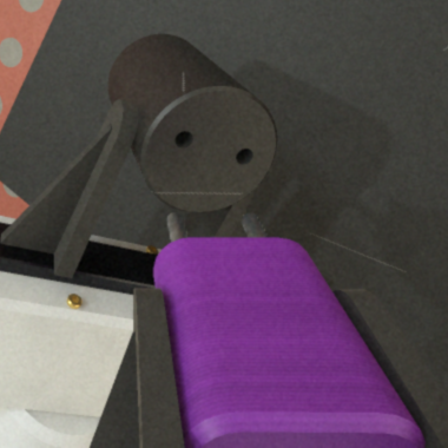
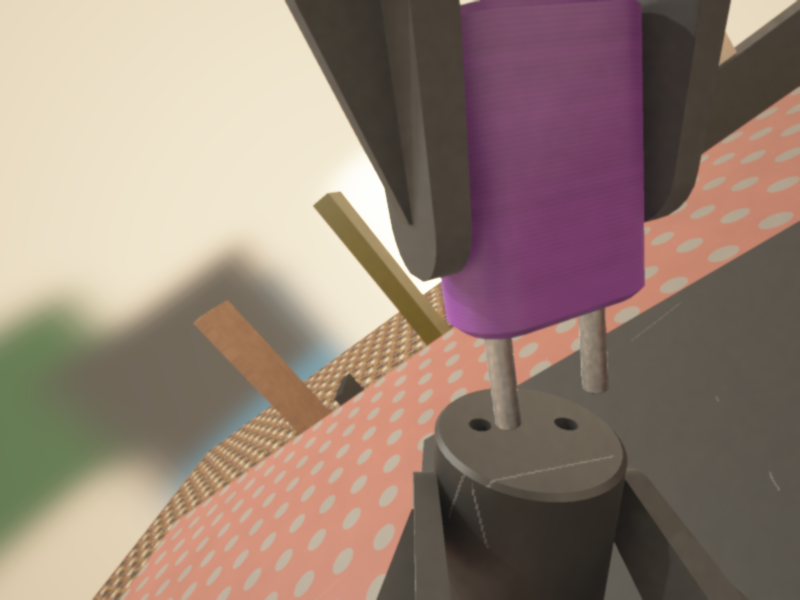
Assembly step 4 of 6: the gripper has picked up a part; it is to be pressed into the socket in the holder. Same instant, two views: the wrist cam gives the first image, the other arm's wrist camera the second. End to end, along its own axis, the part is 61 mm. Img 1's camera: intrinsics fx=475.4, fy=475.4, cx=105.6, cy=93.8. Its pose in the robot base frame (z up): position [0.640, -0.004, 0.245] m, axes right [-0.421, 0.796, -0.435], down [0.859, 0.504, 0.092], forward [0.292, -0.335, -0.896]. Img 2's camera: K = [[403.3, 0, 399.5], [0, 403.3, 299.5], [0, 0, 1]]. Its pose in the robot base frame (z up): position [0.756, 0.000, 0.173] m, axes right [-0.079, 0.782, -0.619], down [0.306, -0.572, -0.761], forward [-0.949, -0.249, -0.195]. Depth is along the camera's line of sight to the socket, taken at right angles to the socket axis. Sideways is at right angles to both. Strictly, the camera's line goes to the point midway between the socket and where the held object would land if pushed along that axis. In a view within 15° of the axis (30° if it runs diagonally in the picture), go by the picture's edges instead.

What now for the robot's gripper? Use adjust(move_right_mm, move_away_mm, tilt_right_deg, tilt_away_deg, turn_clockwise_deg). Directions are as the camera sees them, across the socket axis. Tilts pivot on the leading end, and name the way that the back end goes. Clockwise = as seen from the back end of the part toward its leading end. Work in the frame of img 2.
adjust(-5.3, 13.0, 9, 4, 20)
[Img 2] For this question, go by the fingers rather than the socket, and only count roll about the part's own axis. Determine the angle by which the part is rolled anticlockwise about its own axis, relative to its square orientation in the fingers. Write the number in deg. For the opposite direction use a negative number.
0
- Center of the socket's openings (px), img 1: [214, 148]
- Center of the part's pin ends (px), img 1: [212, 218]
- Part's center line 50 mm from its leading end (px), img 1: [278, 396]
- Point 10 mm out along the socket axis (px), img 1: [229, 166]
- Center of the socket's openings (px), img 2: [523, 424]
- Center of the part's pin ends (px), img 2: [553, 406]
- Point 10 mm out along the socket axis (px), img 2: [526, 383]
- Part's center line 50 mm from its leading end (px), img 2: [527, 105]
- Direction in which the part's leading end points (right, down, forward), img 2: [0.18, 0.94, 0.28]
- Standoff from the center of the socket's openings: 12.9 mm
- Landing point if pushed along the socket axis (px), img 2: [547, 467]
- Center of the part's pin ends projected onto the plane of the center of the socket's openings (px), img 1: [195, 191]
